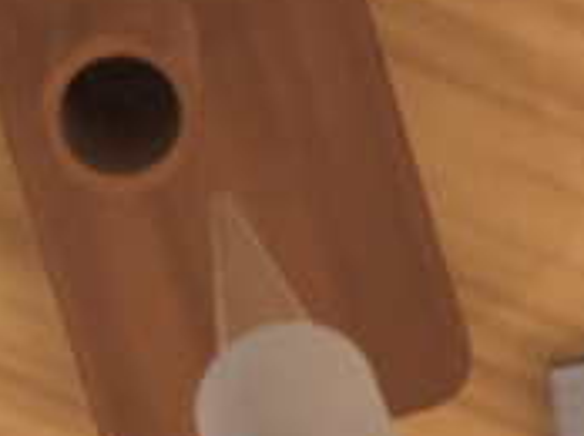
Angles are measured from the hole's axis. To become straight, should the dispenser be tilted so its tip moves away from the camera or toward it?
It should be tilted so its tip moves away from the camera.

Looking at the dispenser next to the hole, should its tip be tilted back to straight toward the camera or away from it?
Its tip should be tilted back away from the camera.

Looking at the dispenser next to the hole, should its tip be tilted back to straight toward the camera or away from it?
Its tip should be tilted back away from the camera.

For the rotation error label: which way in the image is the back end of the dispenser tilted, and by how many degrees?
Right, 7°

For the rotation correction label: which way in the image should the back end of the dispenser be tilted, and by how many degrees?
Left, 7°

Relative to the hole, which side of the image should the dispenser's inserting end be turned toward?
Right

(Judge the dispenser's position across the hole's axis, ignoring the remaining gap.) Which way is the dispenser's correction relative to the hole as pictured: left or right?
Left

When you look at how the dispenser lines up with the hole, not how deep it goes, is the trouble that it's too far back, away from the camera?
Yes

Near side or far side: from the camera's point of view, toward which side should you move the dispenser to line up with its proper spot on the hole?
Near side

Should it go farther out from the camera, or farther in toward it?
Farther in toward the camera, 3 mm.
